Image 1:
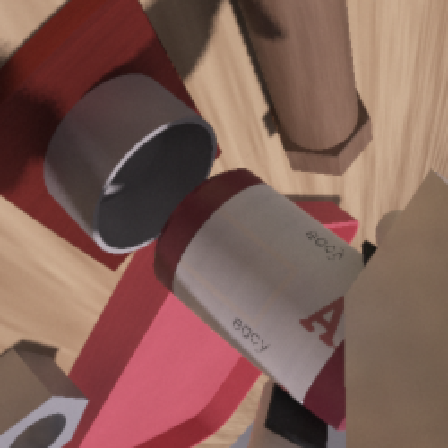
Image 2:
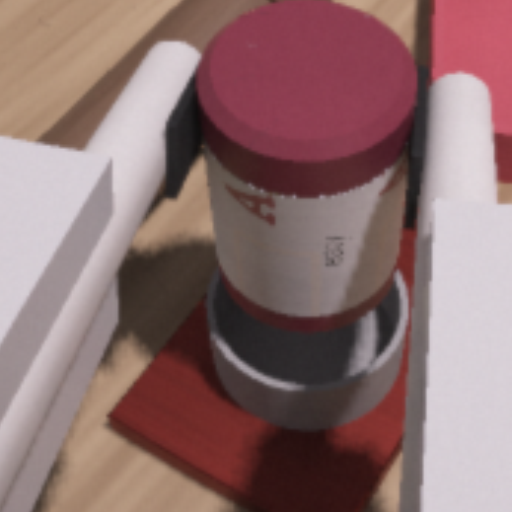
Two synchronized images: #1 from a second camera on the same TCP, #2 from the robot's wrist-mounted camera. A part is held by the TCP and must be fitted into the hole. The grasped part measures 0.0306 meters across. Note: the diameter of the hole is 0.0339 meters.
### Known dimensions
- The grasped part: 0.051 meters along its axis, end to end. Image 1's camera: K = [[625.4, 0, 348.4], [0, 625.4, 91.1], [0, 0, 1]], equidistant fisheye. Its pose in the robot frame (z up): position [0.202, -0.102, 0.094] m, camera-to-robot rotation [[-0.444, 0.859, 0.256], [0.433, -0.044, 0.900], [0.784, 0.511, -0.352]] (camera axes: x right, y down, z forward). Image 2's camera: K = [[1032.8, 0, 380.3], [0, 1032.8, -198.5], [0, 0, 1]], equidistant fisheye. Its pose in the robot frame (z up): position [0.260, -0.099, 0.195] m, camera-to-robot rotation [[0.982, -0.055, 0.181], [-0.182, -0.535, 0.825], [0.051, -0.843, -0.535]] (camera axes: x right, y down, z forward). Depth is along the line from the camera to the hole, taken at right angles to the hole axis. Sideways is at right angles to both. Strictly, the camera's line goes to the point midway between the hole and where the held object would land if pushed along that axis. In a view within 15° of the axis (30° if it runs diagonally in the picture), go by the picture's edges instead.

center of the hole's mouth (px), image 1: (158, 188)
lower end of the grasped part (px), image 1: (200, 222)
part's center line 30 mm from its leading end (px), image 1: (309, 311)
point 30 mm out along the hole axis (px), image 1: (258, 274)
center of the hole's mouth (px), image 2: (307, 302)
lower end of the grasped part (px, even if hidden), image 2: (307, 262)
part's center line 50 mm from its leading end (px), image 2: (306, 69)
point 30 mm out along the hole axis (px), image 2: (307, 211)
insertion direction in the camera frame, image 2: [-0.05, 0.84, 0.54]
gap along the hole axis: 12.6 mm
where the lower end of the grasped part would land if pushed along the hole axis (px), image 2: (307, 297)
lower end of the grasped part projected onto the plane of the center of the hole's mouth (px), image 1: (161, 188)
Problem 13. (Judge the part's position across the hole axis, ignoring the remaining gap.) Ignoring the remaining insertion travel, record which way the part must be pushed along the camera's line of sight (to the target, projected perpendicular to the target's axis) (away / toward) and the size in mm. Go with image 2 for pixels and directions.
Toward, 1.2 mm
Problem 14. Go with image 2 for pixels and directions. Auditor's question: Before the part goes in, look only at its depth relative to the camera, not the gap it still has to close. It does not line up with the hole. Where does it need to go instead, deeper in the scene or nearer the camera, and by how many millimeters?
Nearer the camera, 1.2 mm
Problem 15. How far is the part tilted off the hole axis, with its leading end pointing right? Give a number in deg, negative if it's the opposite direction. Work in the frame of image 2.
0
